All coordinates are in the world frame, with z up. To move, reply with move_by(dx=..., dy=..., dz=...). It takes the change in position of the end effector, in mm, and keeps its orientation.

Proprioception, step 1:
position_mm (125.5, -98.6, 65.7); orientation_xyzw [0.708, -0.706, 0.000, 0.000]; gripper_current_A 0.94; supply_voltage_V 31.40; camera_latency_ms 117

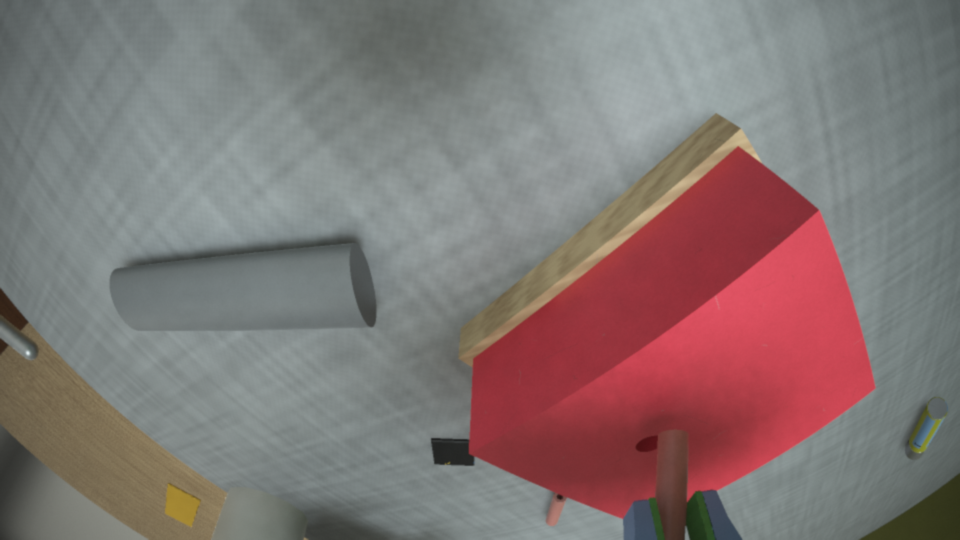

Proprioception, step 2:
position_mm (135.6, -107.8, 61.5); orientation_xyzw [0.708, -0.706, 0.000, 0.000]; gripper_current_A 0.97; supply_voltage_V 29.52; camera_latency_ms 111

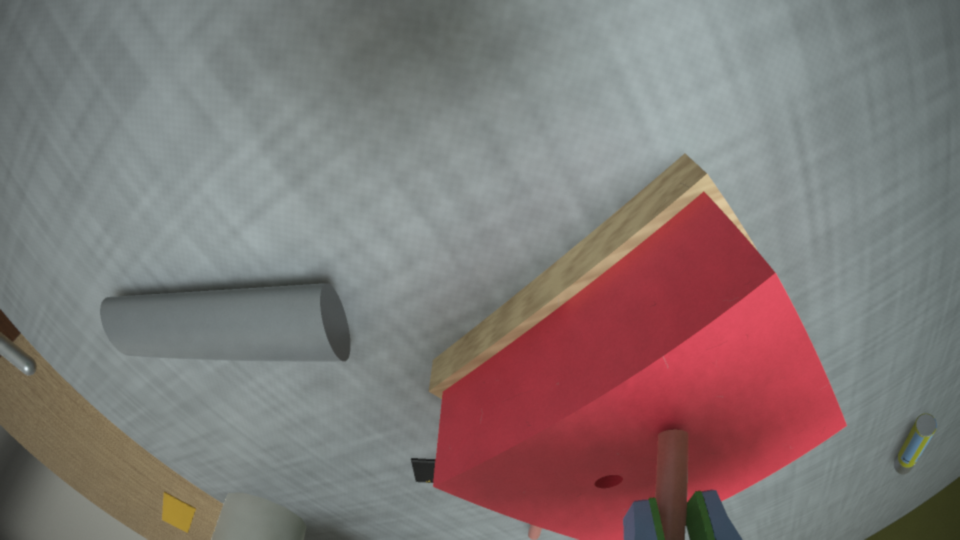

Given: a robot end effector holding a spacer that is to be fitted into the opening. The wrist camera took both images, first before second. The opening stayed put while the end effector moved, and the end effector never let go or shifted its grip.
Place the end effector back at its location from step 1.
move_by(dx=-10.1, dy=9.2, dz=4.2)
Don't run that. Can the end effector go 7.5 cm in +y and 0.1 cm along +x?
move_by(dx=1.0, dy=75.0, dz=0.0)
